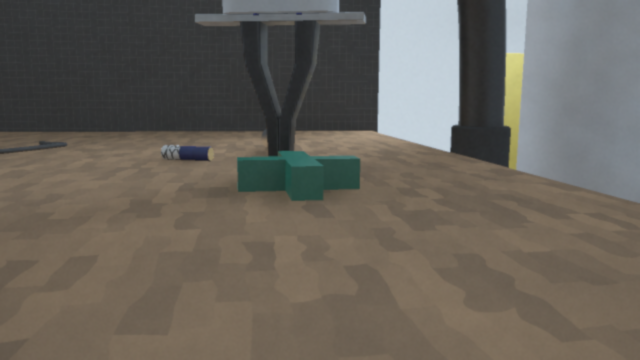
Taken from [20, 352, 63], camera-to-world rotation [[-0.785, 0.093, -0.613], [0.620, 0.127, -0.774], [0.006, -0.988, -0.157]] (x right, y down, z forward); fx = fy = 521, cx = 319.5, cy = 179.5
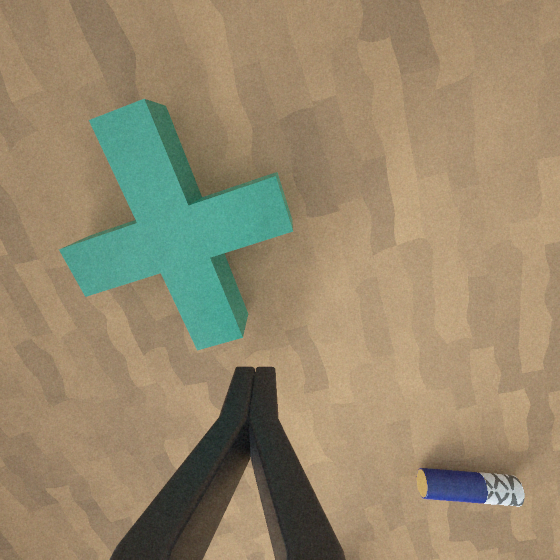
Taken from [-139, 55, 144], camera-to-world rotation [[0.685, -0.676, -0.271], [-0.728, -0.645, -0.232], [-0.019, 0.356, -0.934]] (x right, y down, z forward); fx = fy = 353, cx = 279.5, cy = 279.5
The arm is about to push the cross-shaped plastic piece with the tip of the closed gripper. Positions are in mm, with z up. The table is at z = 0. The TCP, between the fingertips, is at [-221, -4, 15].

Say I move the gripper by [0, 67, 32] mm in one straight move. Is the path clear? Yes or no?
Yes
